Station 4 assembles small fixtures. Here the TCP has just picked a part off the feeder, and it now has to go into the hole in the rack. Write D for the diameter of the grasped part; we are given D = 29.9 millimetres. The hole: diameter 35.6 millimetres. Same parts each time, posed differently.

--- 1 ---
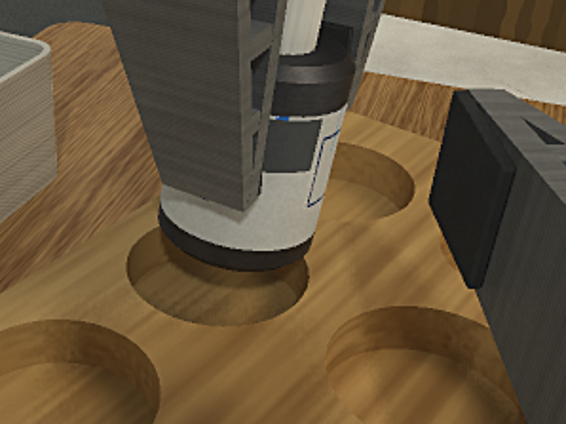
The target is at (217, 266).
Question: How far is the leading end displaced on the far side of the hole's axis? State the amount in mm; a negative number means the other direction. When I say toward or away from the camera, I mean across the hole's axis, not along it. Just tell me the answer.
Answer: 2.9
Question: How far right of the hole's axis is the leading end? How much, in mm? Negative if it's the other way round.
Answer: 2.6
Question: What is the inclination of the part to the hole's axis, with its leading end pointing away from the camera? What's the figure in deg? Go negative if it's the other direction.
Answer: -4.7
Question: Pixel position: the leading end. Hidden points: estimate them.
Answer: (232, 234)

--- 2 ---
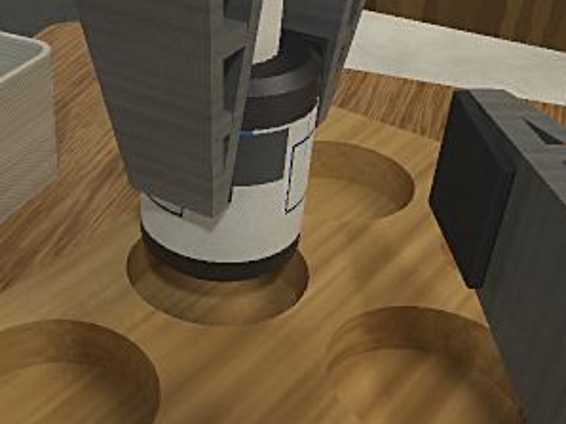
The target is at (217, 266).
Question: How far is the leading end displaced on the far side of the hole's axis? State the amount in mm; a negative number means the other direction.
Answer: 0.0
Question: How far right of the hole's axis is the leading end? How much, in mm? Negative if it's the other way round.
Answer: 0.0
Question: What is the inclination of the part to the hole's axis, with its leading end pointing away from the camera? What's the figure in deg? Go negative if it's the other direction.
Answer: 0.0
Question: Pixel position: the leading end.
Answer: (218, 240)

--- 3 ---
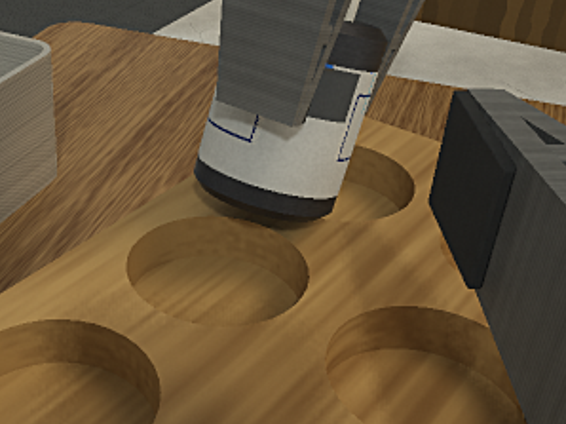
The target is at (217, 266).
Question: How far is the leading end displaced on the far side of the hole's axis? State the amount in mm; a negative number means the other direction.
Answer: 19.2
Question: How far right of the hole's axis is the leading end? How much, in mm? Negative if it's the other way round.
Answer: 7.4
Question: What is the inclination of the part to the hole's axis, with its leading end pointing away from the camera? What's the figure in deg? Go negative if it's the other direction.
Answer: -16.8
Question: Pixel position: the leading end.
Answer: (259, 197)

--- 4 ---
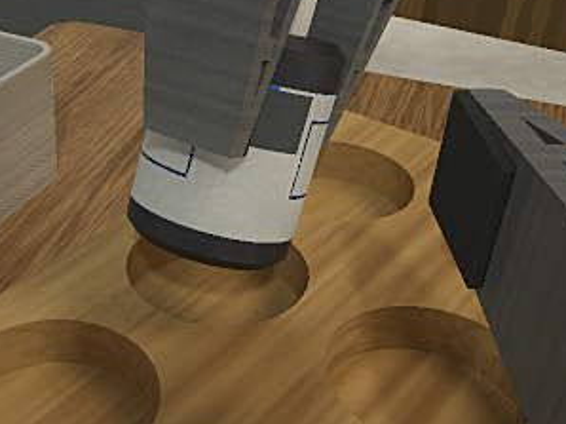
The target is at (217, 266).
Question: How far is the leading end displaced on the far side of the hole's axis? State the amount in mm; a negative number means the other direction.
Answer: -7.7
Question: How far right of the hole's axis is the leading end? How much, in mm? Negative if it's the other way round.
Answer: -2.8
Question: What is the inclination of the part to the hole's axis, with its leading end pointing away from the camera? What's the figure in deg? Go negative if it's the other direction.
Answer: -18.8
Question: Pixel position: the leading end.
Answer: (203, 241)

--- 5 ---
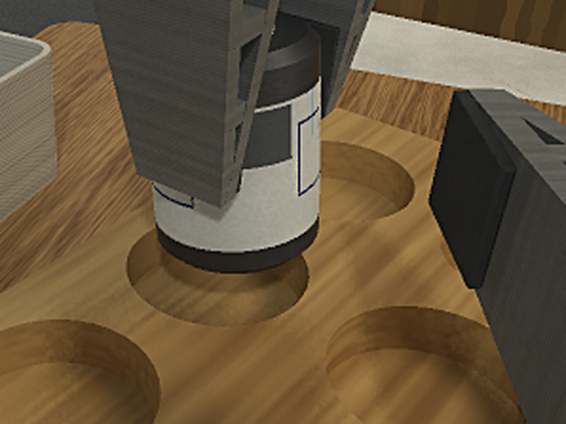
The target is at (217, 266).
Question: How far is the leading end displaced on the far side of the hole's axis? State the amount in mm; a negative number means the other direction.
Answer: -1.9
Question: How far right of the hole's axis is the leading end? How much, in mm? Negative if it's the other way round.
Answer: 3.3
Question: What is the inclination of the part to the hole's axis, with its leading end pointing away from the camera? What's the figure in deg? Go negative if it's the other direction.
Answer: -3.2
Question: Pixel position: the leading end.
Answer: (237, 235)

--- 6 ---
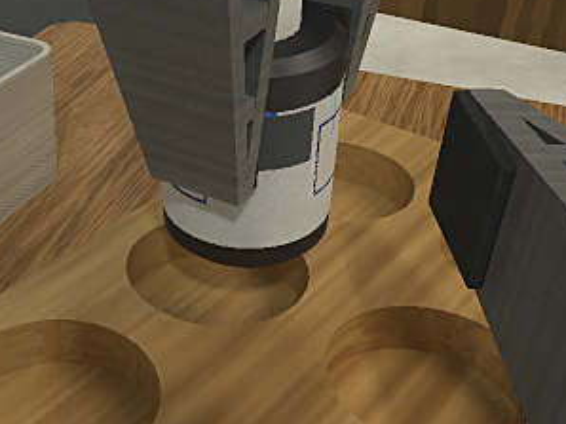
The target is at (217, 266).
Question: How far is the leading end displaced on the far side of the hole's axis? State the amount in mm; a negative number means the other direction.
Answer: -2.1
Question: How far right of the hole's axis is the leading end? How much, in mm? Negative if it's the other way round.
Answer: 4.5
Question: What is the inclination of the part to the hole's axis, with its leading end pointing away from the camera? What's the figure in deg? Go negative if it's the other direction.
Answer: 3.0
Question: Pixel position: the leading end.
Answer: (244, 223)

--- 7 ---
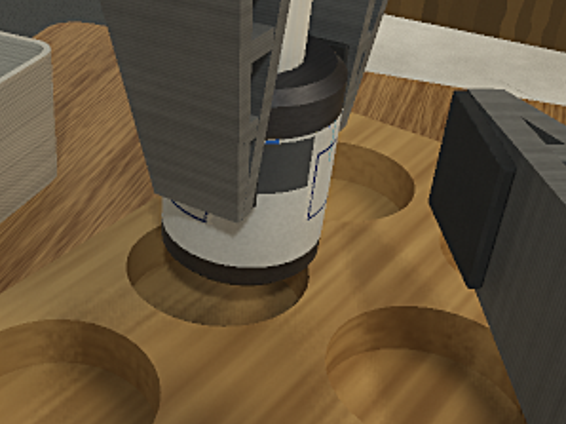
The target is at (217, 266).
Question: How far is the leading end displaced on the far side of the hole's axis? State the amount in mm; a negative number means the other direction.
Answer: 1.2
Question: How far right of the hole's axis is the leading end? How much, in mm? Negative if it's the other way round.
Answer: 3.8
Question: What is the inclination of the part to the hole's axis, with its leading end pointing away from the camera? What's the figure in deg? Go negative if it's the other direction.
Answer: 1.6
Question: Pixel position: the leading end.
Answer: (238, 242)

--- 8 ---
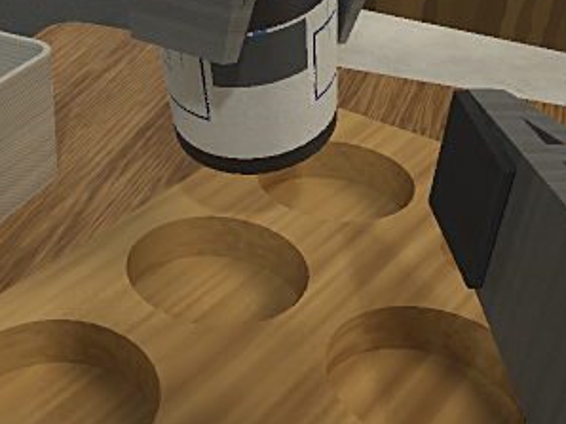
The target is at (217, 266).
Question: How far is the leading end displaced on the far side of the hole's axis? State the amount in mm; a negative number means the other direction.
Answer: 9.9
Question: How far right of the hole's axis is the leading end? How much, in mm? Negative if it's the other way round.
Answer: 5.1
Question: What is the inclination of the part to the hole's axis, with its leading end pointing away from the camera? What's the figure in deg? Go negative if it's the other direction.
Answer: 14.1
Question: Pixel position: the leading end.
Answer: (255, 126)
